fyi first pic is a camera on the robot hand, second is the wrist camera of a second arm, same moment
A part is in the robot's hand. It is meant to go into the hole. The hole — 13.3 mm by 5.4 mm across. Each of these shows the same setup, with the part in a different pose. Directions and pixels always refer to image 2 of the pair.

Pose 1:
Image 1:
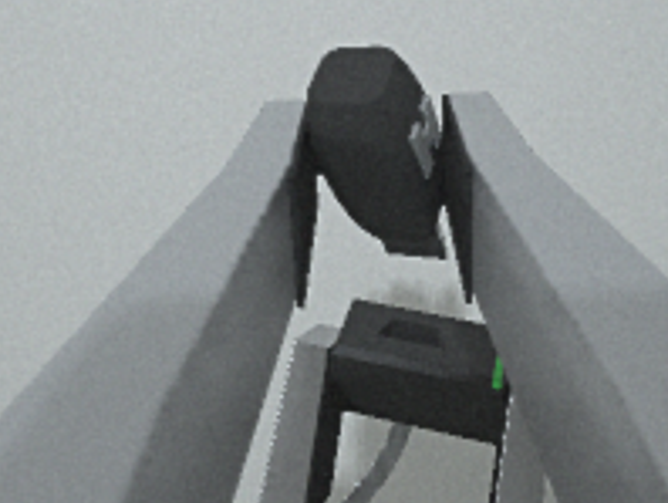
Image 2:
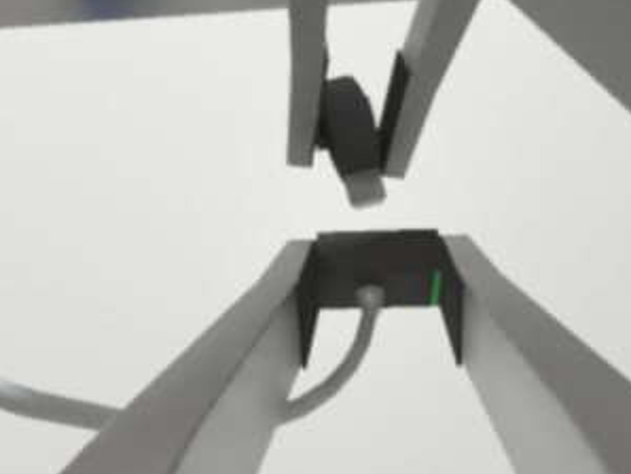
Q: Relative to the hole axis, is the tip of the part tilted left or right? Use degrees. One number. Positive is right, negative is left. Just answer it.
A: 13
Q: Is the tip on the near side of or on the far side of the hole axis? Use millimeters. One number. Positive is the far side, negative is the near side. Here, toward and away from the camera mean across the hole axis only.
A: 2.4
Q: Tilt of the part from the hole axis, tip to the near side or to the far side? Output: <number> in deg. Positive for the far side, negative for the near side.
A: 19
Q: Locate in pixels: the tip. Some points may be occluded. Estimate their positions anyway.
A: (369, 204)
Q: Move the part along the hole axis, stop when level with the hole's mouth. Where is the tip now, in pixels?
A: (370, 251)
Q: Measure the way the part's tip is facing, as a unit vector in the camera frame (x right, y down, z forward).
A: [0.23, 0.91, -0.35]
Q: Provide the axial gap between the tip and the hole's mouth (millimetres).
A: 18.9 mm

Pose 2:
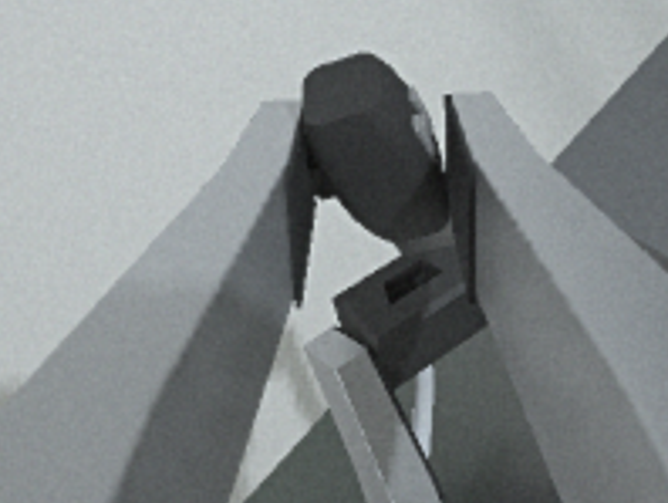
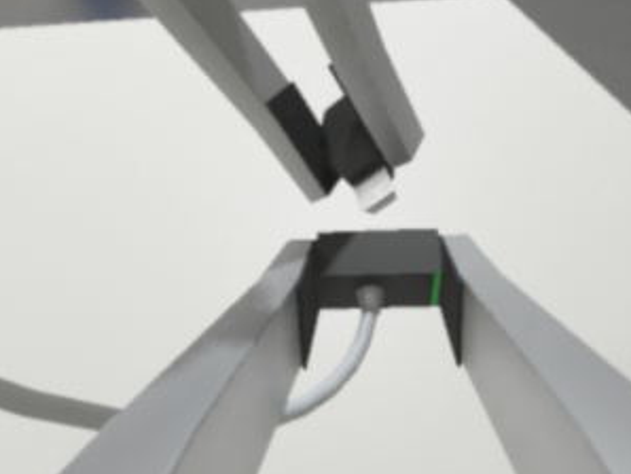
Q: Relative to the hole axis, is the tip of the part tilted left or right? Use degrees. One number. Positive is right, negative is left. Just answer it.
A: 15
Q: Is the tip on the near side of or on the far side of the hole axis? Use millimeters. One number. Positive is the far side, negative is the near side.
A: -4.4
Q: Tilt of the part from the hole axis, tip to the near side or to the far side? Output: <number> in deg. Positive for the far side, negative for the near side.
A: 1
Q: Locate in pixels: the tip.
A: (381, 204)
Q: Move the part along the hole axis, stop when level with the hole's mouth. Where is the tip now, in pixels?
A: (383, 236)
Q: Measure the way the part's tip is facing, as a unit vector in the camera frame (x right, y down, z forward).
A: [0.26, 0.75, -0.61]
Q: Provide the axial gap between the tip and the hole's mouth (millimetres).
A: 12.4 mm

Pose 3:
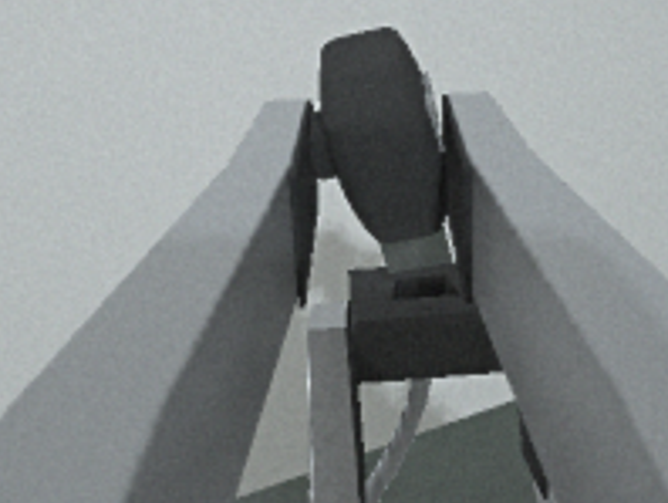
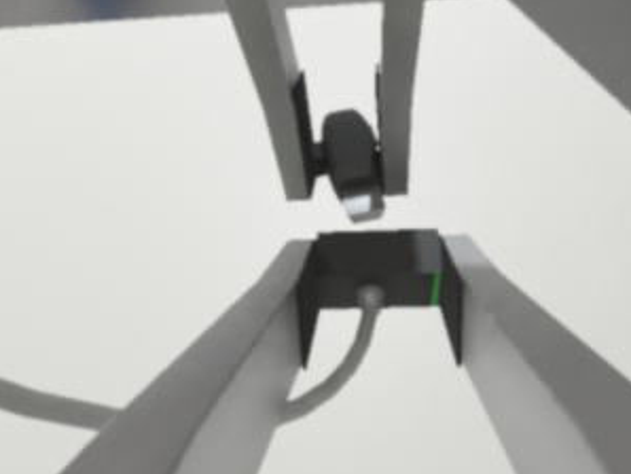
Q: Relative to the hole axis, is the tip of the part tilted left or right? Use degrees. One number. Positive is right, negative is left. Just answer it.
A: 10
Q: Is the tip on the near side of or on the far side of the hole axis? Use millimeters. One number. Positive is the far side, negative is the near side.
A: -2.2
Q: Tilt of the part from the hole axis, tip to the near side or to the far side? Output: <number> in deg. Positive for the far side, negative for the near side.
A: 0
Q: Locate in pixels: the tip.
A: (367, 217)
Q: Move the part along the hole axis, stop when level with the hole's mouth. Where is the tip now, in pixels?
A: (367, 241)
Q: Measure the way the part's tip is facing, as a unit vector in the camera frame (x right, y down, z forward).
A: [0.18, 0.75, -0.64]
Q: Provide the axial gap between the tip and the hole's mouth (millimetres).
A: 9.4 mm

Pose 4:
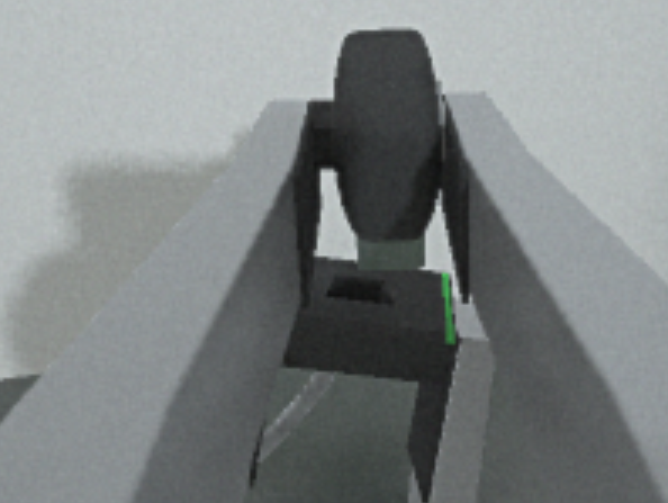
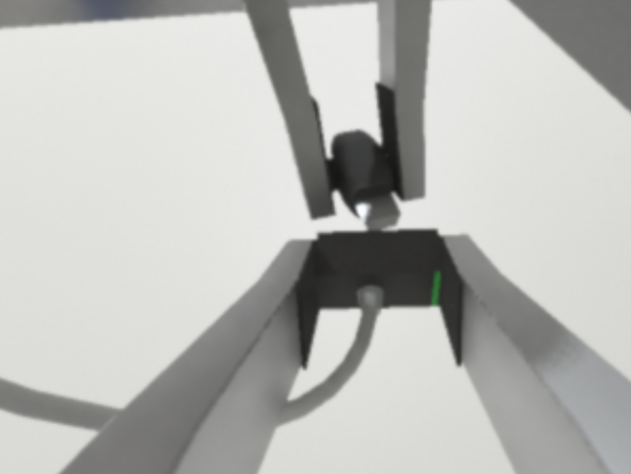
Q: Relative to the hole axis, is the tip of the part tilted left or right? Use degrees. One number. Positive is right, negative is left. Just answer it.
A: 14
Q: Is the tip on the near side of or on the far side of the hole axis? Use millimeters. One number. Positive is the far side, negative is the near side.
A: 0.4
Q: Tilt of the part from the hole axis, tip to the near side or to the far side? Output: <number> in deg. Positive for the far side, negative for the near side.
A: -8
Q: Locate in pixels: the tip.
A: (382, 223)
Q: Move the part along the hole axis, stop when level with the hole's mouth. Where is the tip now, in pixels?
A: (383, 247)
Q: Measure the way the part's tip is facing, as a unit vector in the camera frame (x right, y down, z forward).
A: [0.23, 0.65, -0.72]
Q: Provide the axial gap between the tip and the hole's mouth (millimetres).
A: 8.9 mm

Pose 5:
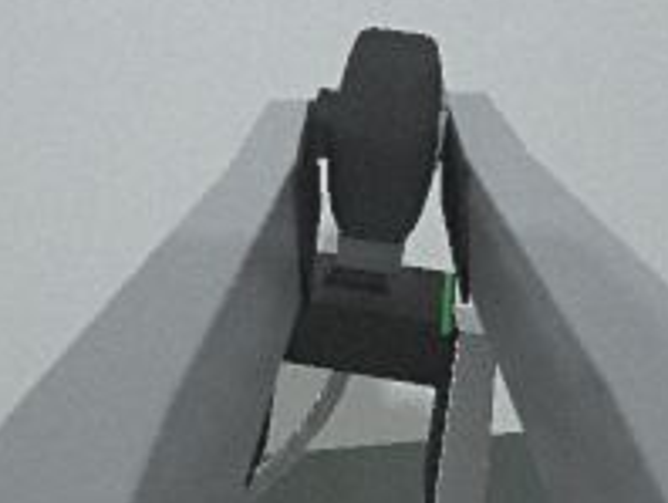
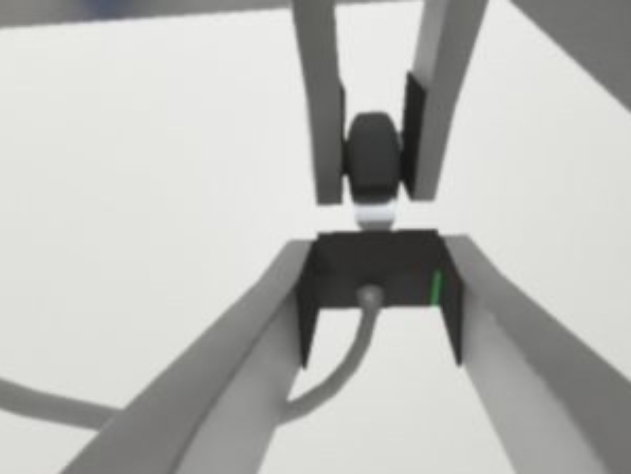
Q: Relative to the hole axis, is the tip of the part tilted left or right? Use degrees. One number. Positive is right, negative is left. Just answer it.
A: 0
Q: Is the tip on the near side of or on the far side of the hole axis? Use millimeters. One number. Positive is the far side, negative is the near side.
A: -1.4
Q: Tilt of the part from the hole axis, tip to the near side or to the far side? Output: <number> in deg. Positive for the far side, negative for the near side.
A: 2
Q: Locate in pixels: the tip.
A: (375, 226)
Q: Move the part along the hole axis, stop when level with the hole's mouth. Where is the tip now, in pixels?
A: (375, 243)
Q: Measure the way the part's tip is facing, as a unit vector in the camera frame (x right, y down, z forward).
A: [0.00, 0.79, -0.61]
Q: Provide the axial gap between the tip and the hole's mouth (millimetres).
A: 6.5 mm

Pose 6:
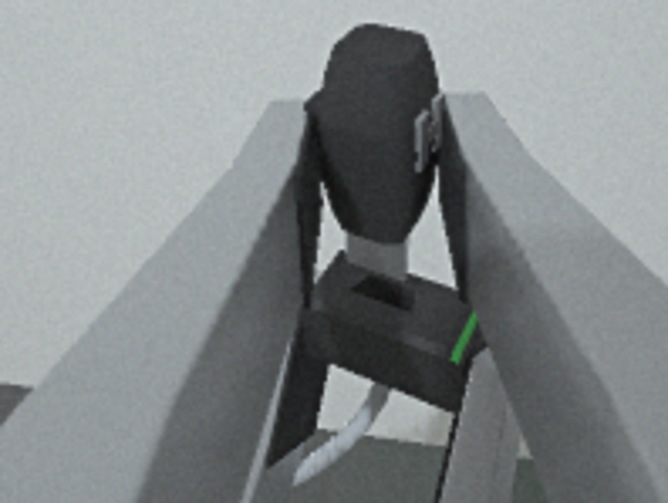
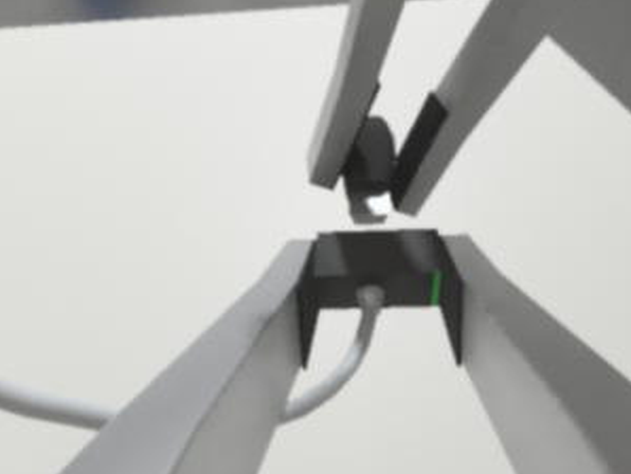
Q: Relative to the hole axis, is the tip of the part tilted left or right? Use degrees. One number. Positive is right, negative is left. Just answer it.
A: 0
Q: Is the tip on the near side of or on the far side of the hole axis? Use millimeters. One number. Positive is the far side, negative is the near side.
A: -1.7
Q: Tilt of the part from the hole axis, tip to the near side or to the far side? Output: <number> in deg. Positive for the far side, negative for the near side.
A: -3
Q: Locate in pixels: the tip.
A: (369, 219)
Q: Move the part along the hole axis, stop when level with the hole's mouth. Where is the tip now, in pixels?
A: (369, 242)
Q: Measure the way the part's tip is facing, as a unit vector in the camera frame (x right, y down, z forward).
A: [0.00, 0.74, -0.68]
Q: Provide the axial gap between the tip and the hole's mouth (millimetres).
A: 8.8 mm
